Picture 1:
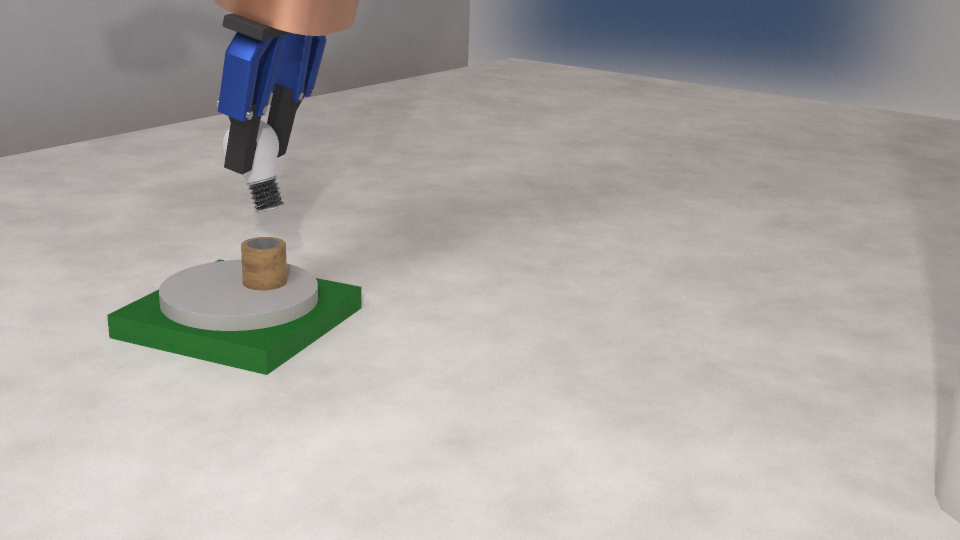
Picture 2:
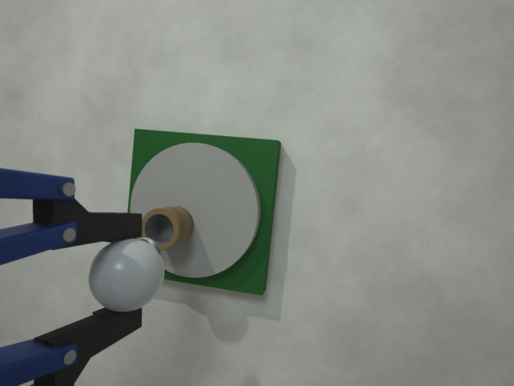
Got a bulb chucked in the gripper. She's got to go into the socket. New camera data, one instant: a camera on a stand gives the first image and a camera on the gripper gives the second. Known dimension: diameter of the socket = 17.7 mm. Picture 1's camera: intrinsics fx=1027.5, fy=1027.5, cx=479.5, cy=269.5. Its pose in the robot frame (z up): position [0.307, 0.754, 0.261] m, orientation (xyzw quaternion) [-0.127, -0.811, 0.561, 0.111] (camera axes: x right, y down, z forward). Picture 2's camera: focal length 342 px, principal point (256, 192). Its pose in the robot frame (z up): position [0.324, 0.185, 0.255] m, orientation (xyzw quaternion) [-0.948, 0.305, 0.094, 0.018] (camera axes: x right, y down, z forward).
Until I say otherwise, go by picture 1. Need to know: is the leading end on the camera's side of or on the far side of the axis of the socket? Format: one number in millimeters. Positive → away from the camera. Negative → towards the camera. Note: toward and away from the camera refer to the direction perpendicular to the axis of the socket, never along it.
9.1
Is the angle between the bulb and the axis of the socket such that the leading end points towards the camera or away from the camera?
towards
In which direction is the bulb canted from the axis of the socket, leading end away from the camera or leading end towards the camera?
towards
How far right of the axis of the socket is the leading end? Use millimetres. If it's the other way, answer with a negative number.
4.2
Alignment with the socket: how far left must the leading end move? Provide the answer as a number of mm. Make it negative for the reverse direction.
4.2
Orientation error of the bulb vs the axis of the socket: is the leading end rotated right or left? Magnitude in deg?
right, 14°
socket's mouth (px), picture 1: (263, 243)
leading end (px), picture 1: (270, 208)
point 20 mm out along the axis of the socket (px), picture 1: (262, 208)
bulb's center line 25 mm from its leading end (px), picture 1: (256, 164)
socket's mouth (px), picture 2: (159, 229)
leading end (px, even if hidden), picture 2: (145, 253)
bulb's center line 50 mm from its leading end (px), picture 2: (117, 285)
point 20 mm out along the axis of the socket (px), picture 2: (140, 234)
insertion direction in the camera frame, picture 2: [0.19, -0.02, 0.98]
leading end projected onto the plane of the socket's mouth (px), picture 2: (160, 247)
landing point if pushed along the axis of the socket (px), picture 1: (271, 238)
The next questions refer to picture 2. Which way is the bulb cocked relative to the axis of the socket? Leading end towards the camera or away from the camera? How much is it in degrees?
away, 16°
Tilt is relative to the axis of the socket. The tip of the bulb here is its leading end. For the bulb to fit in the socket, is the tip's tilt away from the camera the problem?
Yes
